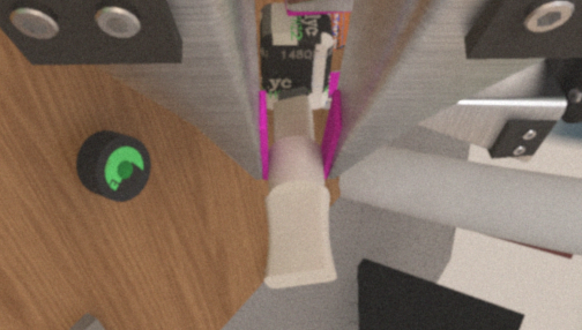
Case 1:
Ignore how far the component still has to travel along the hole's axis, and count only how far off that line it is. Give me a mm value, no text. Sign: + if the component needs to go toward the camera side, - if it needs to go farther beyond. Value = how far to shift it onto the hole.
-0.9

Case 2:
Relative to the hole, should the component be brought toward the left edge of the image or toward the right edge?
It should be brought toward the right edge.

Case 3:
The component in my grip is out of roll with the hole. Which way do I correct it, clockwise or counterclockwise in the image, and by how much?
Clockwise, by 15.9°.
